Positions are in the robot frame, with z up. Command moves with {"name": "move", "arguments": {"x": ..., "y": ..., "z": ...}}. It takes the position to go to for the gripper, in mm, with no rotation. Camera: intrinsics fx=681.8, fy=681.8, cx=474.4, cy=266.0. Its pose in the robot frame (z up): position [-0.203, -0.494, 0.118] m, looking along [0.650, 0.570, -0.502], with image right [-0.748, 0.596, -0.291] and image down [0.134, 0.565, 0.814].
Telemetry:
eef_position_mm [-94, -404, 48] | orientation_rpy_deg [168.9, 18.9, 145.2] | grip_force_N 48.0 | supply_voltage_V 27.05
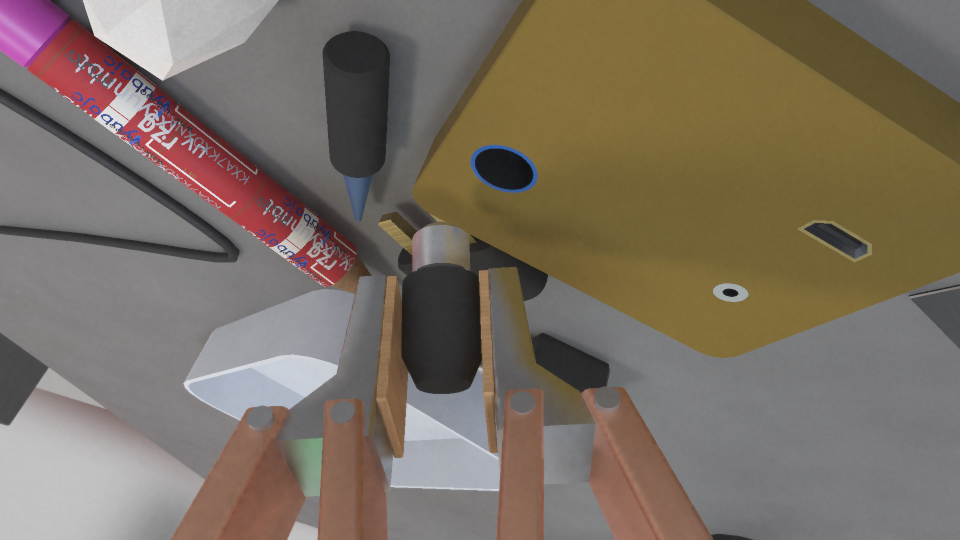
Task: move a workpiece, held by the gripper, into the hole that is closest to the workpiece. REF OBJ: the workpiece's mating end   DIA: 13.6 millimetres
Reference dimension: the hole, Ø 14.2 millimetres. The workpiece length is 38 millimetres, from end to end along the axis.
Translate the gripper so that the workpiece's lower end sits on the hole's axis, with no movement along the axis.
{"name": "move", "arguments": {"x": -110, "y": -406, "z": 48}}
